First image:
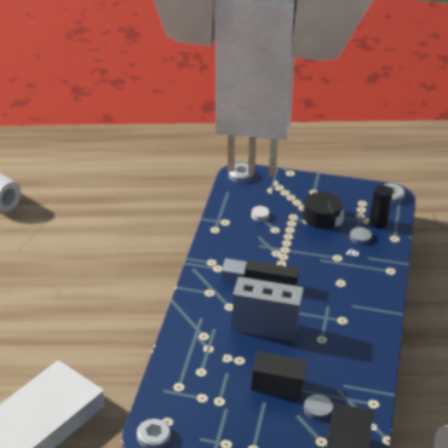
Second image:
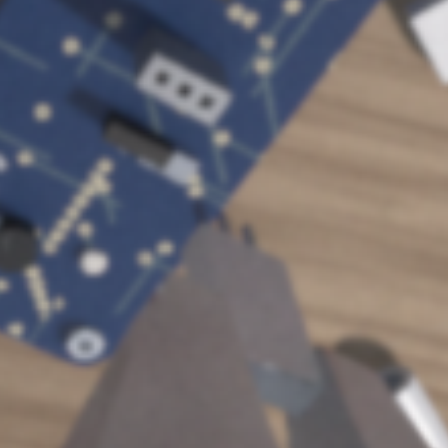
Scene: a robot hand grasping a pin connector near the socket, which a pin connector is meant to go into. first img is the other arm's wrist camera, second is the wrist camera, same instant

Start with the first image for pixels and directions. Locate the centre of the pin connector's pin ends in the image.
[251, 172]

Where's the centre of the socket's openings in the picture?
[268, 290]

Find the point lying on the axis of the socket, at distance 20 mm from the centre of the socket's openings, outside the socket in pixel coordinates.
[277, 200]

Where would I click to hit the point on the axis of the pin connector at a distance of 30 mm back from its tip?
[256, 2]

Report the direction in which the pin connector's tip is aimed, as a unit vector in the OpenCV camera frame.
[0.07, 0.74, 0.67]

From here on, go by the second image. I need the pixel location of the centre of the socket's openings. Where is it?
[184, 90]

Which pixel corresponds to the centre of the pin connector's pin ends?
[222, 216]

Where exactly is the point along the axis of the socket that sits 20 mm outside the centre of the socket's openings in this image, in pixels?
[198, 166]

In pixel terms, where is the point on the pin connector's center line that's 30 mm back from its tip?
[265, 376]

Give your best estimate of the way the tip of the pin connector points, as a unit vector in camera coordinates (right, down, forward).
[-0.05, -0.61, 0.79]

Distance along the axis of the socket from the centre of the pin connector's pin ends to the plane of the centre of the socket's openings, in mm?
22.8 mm

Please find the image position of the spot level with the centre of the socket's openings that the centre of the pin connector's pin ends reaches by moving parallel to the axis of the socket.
[203, 126]

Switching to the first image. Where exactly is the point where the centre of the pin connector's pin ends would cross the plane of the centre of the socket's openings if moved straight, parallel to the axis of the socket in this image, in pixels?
[243, 275]

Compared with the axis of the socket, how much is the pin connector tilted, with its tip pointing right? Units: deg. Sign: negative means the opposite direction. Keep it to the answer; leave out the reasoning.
2

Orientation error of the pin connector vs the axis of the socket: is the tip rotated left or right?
Right

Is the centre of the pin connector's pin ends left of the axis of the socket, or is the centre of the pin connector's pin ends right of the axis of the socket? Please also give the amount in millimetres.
Left, 4.7 mm

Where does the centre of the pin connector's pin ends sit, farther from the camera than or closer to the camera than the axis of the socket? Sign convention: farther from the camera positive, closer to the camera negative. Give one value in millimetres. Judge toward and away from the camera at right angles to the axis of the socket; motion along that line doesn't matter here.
3.7
